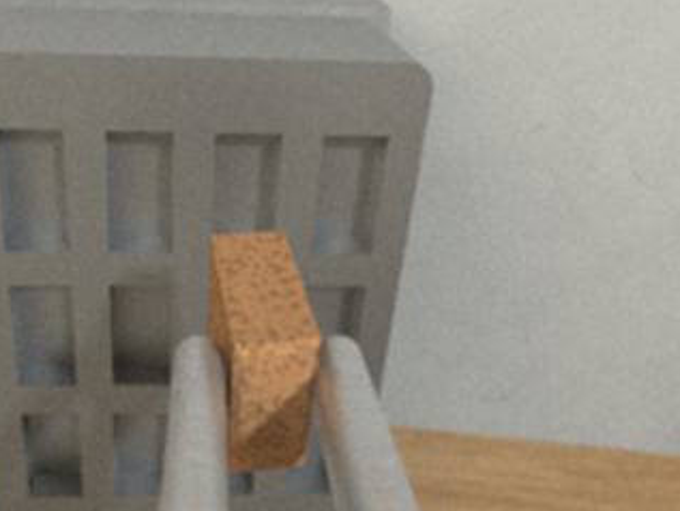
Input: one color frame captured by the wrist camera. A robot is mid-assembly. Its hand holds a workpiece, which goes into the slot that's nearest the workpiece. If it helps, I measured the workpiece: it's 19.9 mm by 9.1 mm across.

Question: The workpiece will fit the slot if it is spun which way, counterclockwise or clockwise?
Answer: clockwise

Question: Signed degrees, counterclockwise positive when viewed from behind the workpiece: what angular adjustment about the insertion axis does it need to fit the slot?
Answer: -2

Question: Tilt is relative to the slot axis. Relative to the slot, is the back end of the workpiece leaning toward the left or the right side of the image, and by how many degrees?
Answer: Toward the right side, 2 degrees

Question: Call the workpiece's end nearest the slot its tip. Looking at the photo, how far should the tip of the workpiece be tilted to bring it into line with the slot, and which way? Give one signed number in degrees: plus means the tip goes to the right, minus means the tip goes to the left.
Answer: 2°

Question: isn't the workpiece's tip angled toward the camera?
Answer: yes

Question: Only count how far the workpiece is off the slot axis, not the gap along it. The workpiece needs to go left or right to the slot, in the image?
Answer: Right

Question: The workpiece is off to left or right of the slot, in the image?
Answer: Left
